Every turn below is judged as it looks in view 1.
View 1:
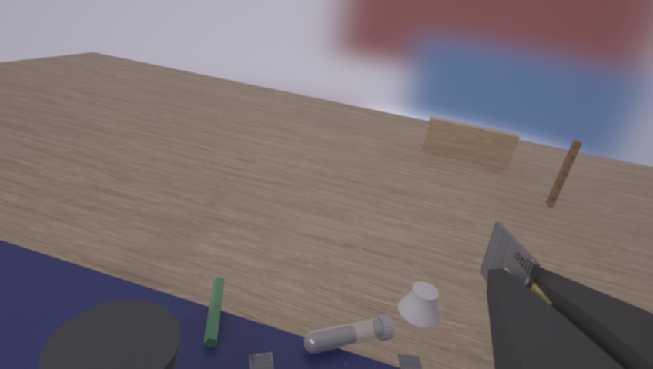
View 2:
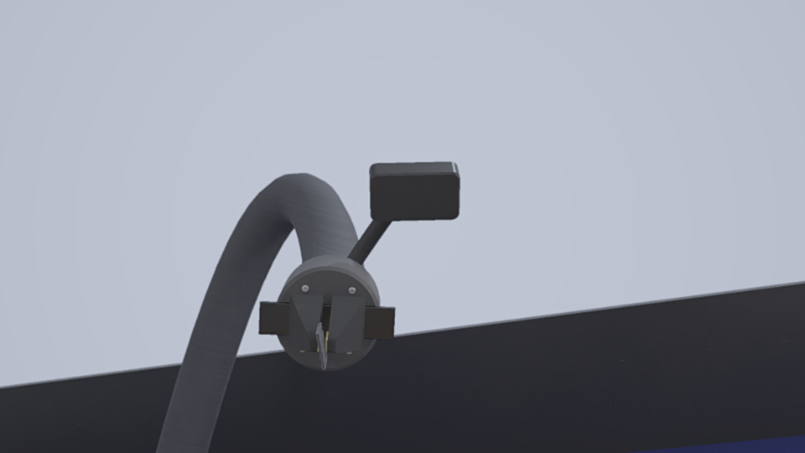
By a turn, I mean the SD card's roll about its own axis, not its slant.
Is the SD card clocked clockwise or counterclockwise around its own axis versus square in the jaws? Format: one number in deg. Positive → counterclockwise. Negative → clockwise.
-12.2
